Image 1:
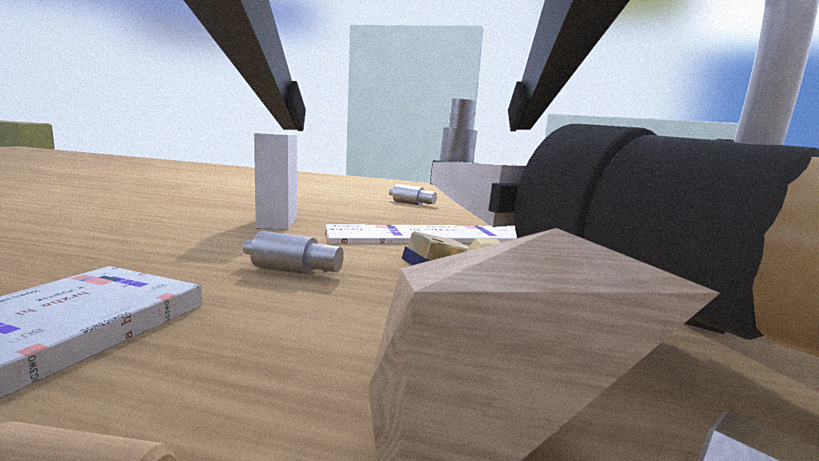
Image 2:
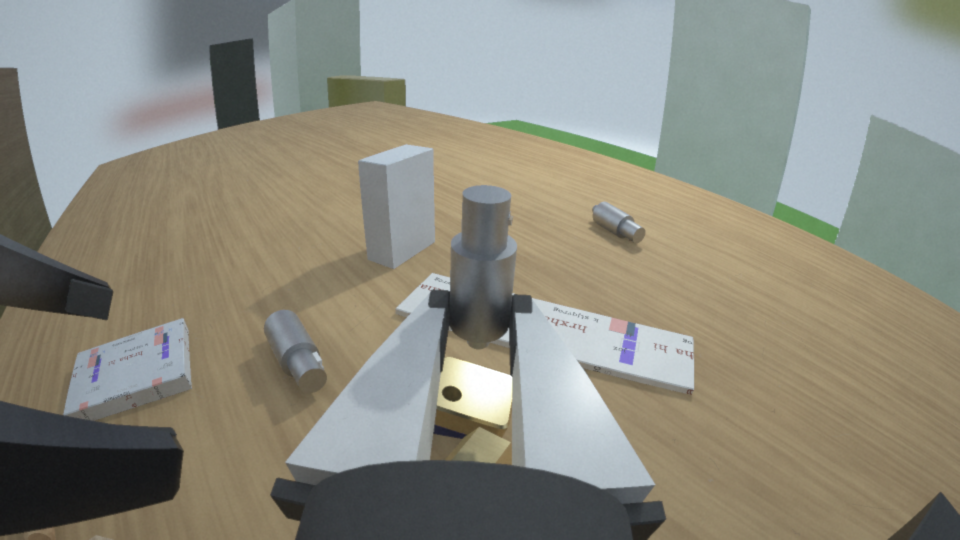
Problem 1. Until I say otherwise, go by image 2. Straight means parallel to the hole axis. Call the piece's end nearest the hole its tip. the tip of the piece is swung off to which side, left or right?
right
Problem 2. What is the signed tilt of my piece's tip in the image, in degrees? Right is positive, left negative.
12.0°
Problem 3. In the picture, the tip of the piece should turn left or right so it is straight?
left
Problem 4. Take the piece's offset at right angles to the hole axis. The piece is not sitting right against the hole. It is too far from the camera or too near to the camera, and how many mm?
Too far from the camera, by 2.8 mm.
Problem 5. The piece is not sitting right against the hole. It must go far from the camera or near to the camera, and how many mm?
Near to the camera, by 2.8 mm.
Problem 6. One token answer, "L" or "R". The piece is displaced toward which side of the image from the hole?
R
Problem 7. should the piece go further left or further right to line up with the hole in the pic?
further left
